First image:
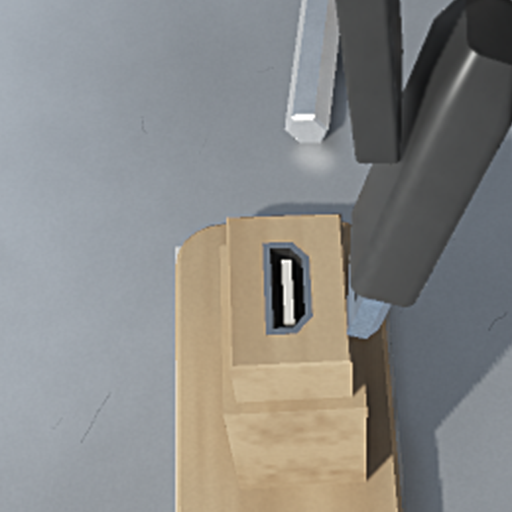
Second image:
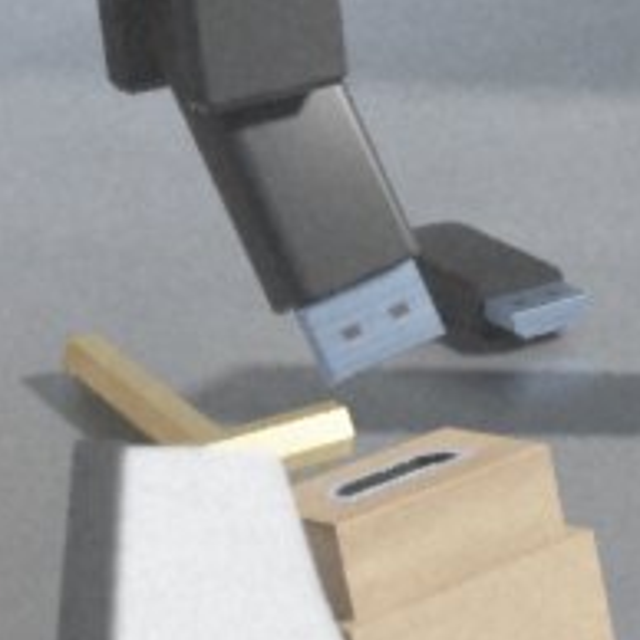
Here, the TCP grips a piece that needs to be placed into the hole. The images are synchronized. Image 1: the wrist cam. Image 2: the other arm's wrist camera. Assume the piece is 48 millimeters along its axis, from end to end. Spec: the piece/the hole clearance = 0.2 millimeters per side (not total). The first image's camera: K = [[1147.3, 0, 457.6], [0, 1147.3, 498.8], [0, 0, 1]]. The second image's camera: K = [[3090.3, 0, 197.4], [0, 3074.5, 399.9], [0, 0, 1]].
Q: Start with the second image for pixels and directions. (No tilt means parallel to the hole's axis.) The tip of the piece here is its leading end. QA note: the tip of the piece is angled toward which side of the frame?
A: Right
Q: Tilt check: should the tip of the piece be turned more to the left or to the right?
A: left
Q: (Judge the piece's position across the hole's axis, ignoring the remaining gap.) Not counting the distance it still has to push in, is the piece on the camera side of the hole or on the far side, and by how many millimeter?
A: On the far side, 14 mm.
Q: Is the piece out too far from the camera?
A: Yes
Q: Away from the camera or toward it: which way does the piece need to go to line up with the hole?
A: toward
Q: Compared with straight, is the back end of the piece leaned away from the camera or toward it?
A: Away from the camera
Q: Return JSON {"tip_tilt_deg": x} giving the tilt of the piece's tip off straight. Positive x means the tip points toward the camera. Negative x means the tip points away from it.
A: {"tip_tilt_deg": 12}
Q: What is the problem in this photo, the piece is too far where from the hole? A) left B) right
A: B
